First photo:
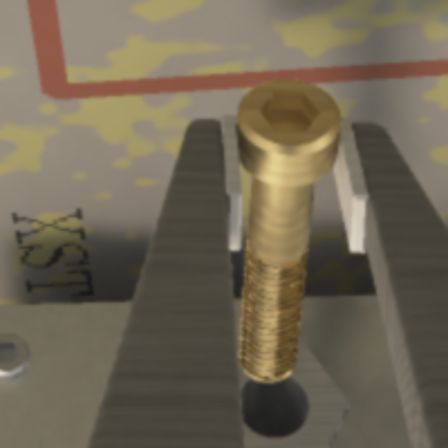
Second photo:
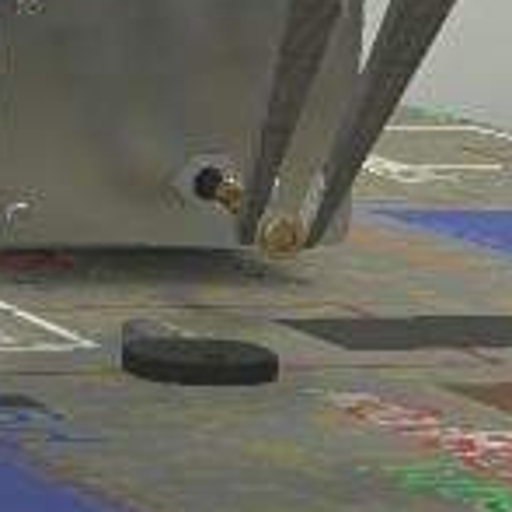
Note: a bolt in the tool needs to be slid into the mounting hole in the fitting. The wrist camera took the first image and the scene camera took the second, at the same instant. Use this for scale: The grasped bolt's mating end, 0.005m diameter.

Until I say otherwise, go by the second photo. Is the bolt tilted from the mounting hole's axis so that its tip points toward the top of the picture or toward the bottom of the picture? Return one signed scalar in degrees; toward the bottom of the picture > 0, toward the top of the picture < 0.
-8

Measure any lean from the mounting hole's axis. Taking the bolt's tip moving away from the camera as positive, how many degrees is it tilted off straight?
-3°

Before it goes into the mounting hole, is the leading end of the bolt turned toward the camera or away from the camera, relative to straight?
toward

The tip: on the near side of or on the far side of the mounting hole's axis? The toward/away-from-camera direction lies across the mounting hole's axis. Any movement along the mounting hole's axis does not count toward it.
Far side

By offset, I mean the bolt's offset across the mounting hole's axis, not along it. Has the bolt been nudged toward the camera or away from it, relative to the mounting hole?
Away from it
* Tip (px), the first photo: x=267, y=359
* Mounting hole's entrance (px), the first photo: x=273, y=405
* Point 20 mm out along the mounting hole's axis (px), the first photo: x=290, y=290
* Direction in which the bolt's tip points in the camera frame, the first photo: [-0.01, 0.76, 0.66]
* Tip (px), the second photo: x=228, y=191
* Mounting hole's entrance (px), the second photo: x=209, y=184
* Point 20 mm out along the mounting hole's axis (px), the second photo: x=246, y=198
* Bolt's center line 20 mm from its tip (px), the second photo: x=265, y=222
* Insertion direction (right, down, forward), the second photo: [-0.22, -0.21, 0.95]
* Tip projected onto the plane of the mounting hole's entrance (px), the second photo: x=214, y=186
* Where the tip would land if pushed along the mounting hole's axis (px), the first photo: x=261, y=401
